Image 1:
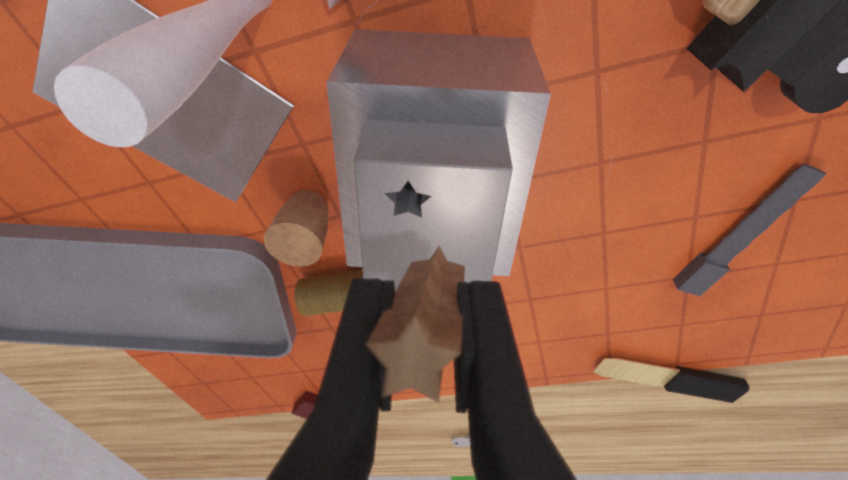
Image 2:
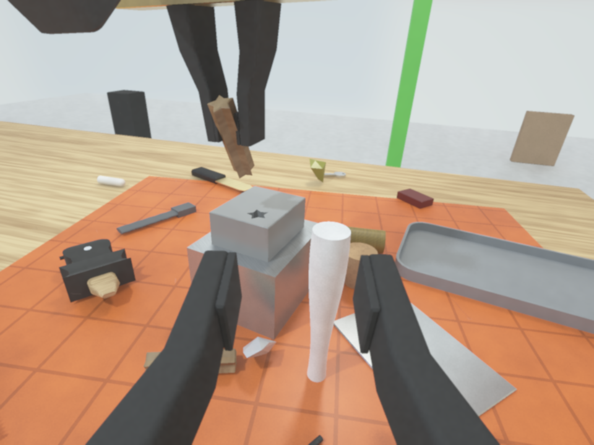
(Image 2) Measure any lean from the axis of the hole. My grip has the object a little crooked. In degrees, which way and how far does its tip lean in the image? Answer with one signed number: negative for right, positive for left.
-12°
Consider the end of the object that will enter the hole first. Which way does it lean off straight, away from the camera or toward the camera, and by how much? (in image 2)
Away from the camera, 28°
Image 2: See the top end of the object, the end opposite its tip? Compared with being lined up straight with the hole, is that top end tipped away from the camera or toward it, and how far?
Toward the camera, 28 degrees.
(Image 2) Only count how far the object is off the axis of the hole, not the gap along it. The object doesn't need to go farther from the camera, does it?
No, it doesn't.
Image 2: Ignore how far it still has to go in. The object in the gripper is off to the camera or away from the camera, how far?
Away from the camera, 6.6 mm.
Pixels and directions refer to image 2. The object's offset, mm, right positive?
-7.9 mm
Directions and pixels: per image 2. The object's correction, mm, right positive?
7.9 mm
